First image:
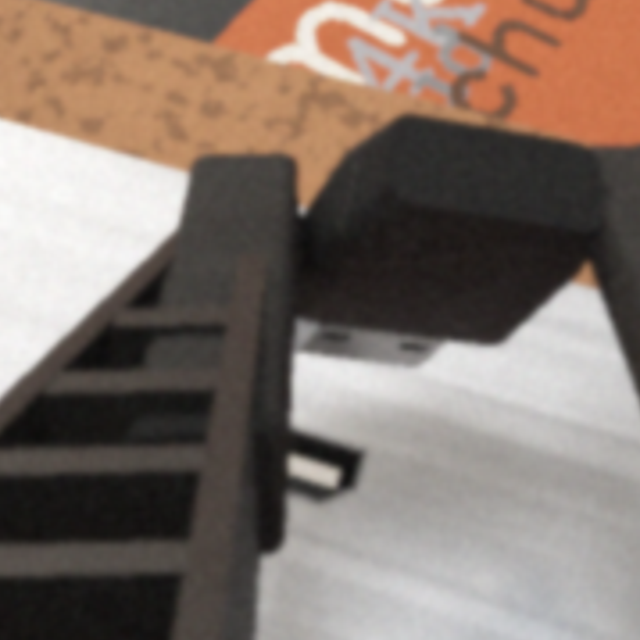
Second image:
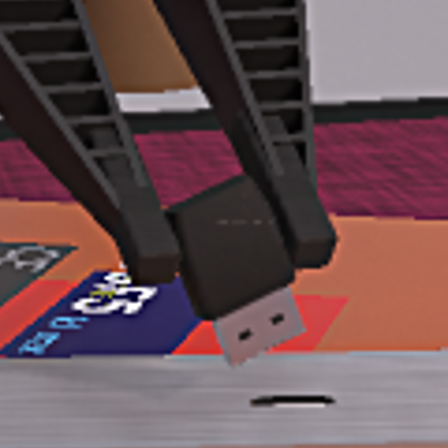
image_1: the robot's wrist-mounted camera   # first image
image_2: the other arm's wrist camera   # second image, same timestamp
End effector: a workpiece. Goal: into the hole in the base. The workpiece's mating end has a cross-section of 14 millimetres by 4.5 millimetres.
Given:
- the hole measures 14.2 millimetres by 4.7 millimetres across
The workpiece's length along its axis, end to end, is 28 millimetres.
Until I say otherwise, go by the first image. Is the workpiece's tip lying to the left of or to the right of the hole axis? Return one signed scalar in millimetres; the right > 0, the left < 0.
7
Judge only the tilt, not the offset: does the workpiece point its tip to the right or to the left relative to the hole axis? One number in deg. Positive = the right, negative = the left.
-19
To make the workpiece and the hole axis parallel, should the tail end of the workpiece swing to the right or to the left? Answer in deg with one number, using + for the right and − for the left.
-19
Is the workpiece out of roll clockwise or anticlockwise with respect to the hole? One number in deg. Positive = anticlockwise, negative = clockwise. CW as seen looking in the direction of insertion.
19
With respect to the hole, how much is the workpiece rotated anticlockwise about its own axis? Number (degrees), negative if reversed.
19
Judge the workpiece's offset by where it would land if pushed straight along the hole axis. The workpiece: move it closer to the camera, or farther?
Closer
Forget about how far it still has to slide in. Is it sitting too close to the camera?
No
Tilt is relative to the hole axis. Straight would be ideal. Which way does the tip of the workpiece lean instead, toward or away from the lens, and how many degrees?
Away from the lens, 8°
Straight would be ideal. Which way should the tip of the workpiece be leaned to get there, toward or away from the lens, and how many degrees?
Toward the lens, 8°
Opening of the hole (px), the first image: (271,453)
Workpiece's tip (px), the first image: (356,333)
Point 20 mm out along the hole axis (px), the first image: (259,328)
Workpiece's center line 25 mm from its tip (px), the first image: (481,191)
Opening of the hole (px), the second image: (293,400)
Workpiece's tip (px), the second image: (265,347)
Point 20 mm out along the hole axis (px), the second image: (294,288)
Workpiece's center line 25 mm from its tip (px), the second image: (213,210)
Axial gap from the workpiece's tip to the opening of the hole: 12 mm
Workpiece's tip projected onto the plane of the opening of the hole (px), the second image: (264,412)
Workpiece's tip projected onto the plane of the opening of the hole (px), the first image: (356,402)
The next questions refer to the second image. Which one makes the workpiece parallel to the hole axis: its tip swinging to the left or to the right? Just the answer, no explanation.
Left
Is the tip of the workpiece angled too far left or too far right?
Too far right
